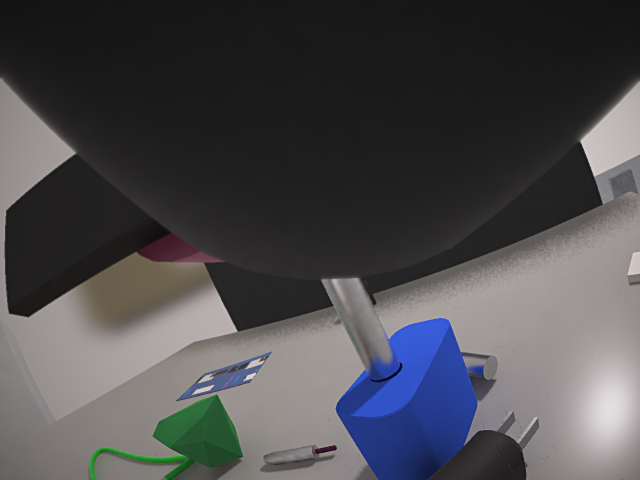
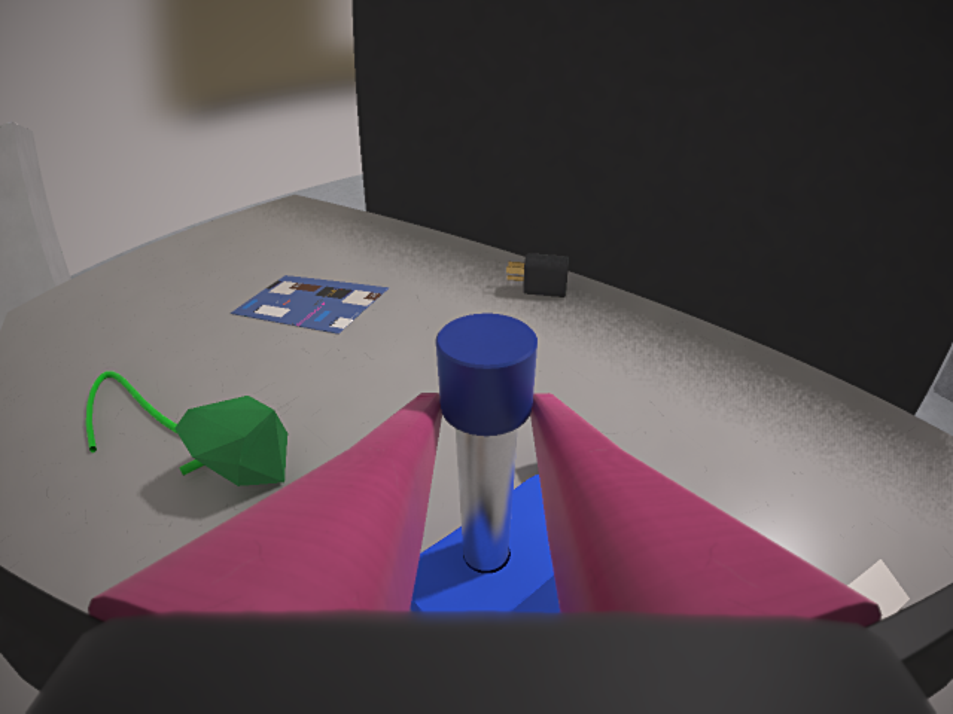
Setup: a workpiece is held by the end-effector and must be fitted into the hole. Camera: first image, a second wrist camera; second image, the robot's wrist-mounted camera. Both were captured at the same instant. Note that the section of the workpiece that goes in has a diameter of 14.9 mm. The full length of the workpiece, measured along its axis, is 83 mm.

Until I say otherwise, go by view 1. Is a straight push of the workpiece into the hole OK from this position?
Yes. It's lined up and straight, so push it straight in.
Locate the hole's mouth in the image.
(386, 371)
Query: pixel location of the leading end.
(384, 369)
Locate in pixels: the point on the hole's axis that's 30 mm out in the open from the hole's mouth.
(358, 314)
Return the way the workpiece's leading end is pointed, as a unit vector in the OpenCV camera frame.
[0.43, 0.90, 0.01]
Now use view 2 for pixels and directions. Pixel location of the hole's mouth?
(486, 553)
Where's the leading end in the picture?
(485, 551)
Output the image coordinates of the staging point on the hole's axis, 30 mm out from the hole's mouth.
(487, 500)
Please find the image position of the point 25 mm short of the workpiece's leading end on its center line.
(486, 507)
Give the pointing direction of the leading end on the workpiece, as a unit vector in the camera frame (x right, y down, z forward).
[0.01, 0.83, 0.56]
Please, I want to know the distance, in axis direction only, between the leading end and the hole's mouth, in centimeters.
0.11
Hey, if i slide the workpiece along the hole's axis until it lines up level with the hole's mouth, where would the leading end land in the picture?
(485, 552)
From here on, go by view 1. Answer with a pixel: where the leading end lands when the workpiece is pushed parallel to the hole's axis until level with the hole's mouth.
(385, 371)
